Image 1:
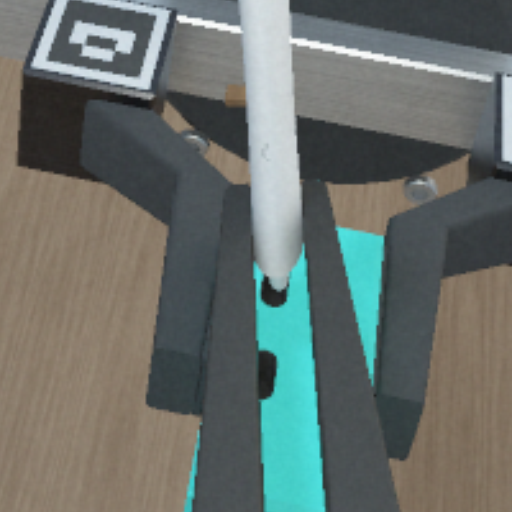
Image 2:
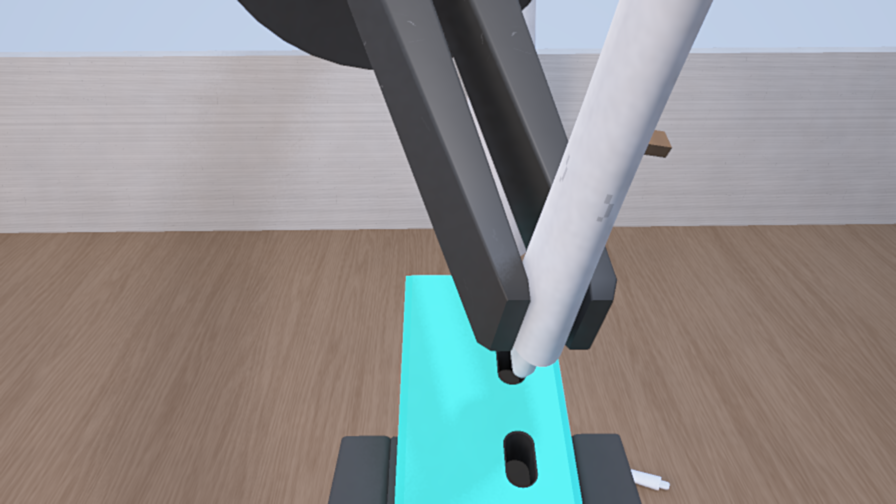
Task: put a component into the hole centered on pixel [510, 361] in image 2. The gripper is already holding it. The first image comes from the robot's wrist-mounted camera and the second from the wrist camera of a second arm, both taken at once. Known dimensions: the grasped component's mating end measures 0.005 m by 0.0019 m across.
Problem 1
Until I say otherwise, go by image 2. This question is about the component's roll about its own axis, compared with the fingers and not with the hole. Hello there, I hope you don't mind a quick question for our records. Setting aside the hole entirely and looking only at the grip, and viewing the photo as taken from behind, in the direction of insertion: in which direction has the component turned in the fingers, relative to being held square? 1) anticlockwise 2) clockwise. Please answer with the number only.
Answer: 2
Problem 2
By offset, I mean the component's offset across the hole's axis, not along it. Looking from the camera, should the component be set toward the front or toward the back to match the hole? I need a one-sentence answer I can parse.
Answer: It should be set toward the back.
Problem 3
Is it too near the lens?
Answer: Yes
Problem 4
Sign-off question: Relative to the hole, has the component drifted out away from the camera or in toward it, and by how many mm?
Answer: In toward the camera, 6.2 mm
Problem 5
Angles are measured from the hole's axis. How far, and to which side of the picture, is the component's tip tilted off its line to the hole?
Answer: 11° to the left
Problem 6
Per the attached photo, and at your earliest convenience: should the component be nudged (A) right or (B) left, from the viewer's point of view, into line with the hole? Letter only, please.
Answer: B
